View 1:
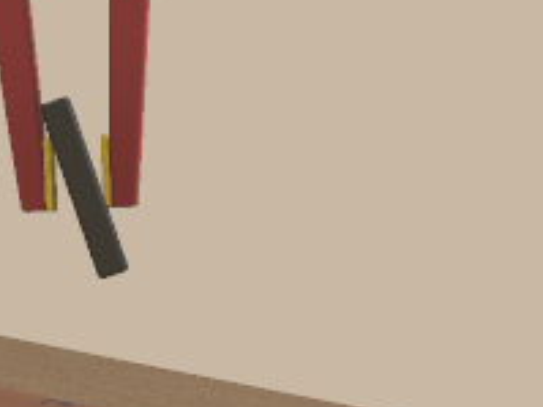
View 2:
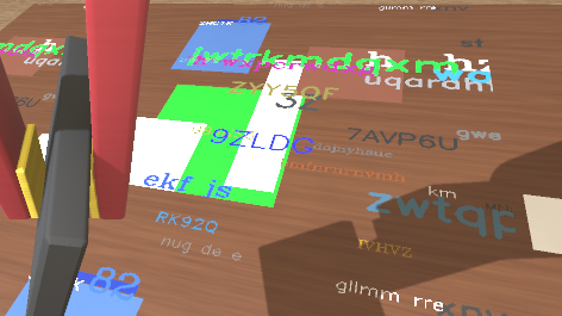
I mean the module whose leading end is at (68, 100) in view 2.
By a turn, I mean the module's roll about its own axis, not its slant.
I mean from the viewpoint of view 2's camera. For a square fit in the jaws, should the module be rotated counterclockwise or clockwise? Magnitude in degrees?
counterclockwise, 16.2°
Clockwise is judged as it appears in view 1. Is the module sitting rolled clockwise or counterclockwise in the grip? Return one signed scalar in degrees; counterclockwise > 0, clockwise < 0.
+16.2
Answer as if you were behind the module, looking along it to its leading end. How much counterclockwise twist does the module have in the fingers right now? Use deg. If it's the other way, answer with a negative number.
-16.2
